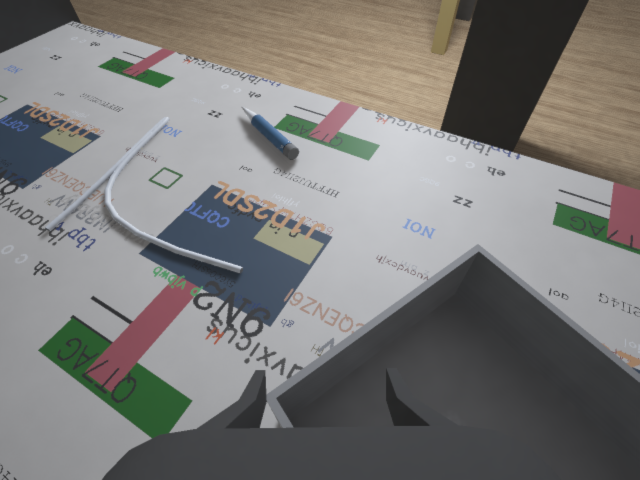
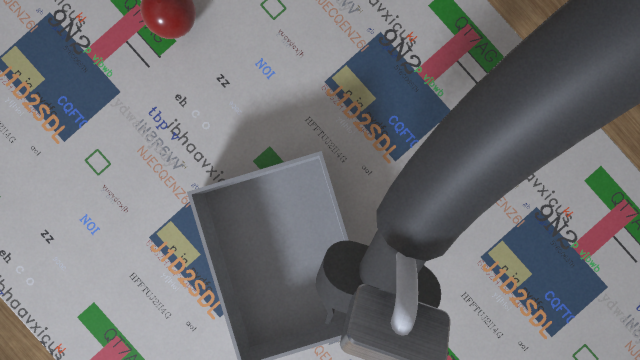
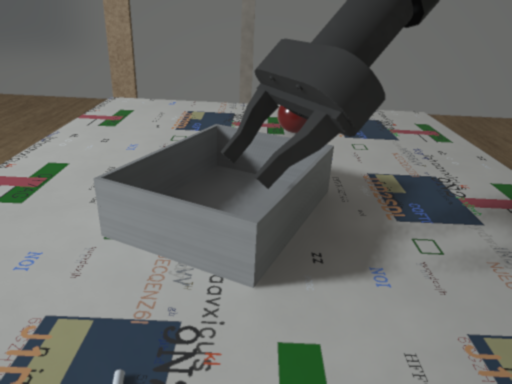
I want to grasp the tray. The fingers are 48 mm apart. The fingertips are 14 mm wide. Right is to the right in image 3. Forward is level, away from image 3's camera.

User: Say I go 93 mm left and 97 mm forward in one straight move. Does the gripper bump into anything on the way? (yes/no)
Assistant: no
